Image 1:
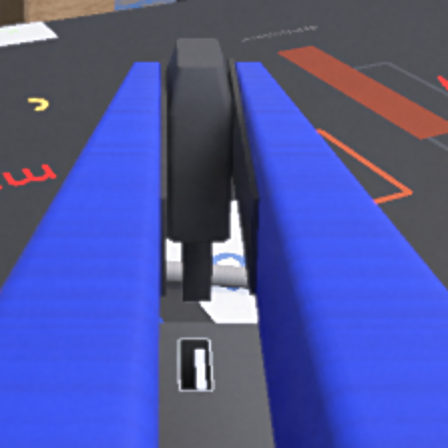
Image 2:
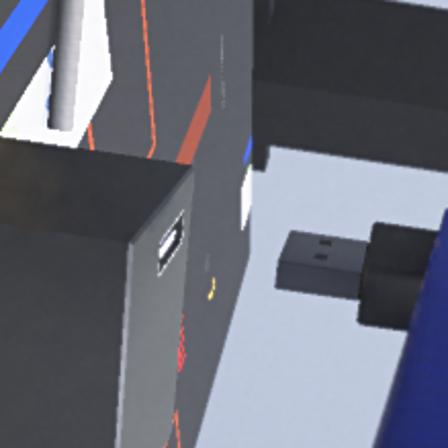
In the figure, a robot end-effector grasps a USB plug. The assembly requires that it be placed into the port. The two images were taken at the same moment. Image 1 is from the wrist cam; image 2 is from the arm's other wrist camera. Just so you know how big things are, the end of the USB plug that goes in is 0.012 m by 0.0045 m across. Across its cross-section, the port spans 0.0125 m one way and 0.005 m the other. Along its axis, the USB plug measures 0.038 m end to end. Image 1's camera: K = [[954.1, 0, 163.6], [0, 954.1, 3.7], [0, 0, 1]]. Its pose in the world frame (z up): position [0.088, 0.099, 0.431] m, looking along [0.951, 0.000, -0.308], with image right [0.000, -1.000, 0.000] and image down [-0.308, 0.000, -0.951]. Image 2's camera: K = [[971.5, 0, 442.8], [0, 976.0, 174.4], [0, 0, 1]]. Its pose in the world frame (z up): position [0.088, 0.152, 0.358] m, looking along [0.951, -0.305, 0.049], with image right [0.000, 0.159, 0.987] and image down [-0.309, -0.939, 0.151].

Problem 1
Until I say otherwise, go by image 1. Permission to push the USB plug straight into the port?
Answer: Yes. It's lined up and straight, so slide it straight in.

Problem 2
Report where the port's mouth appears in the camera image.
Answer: (195,364)

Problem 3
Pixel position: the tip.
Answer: (196,280)

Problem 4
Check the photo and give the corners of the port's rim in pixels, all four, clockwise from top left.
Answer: (179,339), (208,339), (212,390), (180,390)

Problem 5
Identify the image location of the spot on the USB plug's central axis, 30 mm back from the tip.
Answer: (198,105)

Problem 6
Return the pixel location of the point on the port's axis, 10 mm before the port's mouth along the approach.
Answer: (195,312)

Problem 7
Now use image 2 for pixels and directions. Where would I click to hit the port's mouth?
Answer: (171,241)

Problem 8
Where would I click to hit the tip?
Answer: (282,258)

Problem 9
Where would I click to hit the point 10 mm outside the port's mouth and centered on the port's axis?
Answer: (240,252)

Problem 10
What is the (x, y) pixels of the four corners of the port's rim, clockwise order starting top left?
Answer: (183,210), (181,241), (158,275), (160,242)

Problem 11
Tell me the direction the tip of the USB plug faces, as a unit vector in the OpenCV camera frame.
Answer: [-0.99, -0.15, -0.05]

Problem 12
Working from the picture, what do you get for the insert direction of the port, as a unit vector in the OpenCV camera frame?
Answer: [-0.99, -0.15, -0.05]

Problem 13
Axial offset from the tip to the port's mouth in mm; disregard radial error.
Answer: 16 mm

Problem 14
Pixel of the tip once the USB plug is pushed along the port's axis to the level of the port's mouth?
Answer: (171,241)

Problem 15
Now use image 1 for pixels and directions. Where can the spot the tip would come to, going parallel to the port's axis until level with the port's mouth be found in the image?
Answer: (195,364)

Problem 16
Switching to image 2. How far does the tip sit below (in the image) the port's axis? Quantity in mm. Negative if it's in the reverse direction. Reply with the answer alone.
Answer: 0

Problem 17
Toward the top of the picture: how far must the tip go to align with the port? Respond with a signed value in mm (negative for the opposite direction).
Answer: 0
